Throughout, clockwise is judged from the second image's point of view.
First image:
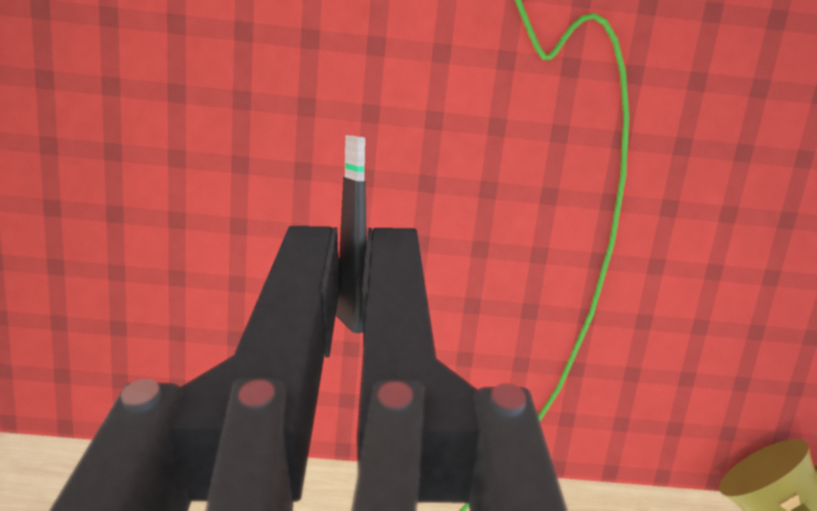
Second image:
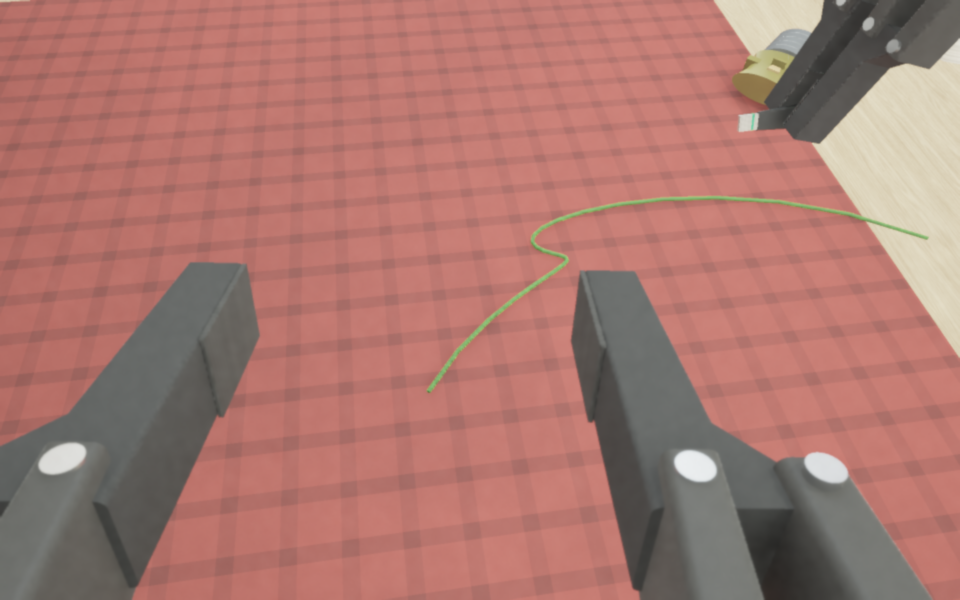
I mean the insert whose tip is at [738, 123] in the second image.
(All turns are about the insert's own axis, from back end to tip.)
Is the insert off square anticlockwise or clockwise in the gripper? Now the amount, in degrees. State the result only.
Anticlockwise, 26°

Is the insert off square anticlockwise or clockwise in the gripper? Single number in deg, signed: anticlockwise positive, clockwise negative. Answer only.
26
